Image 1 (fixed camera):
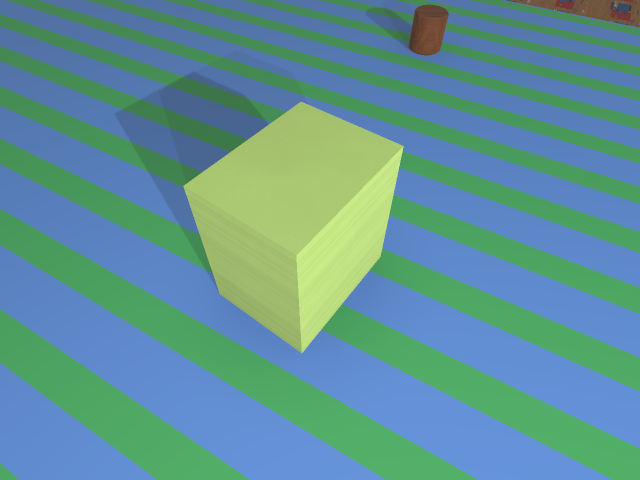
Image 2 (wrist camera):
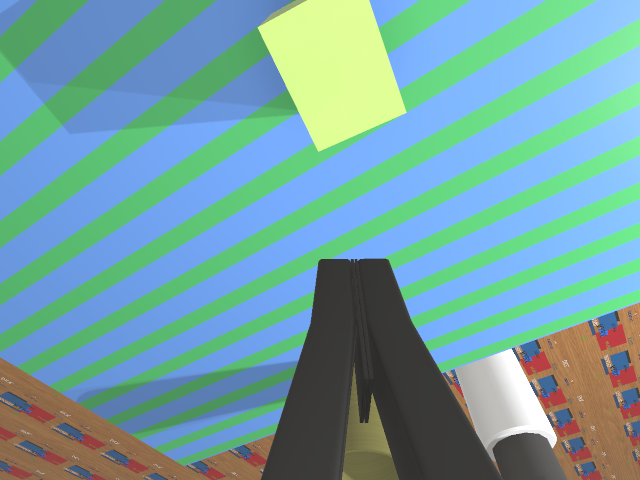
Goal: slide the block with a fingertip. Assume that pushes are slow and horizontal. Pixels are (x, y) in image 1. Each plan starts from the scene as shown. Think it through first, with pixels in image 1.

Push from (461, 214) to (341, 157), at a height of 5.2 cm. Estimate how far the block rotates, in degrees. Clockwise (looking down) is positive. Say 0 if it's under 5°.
Center of mass: (301, 228)
Looking along the push, its line passes 3.3 cm right of the center of mass.
Pushing on the right turns it counterclockwise.
Answer: -43

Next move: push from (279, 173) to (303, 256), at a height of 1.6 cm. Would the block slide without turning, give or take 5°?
Center of mass: (301, 228)
The line of the push goes through the center of mass.
The fingertip meets that side 39° from head-on, so it slides along it, and the force ends up left of the center of mass.
That turns it clockwise.
Answer: No.

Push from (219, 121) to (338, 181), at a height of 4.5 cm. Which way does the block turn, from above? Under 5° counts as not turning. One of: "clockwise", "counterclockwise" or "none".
Center of mass: (301, 228)
Looking along the push, its line passes 2.6 cm left of the center of mass.
Pushing on the left turns it clockwise.
Answer: clockwise

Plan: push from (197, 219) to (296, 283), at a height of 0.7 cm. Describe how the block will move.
Center of mass: (301, 228)
Looking along the push, its line passes 1.0 cm right of the center of mass.
Pushing on the right turns it counterclockwise.
Answer: It slides, and turns counterclockwise by about 50° (seen from above).

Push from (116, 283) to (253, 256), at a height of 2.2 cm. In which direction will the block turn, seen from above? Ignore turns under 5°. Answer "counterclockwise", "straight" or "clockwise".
Center of mass: (301, 228)
The line of the push goes through the center of mass.
That leaves almost no lever to turn it.
Answer: straight
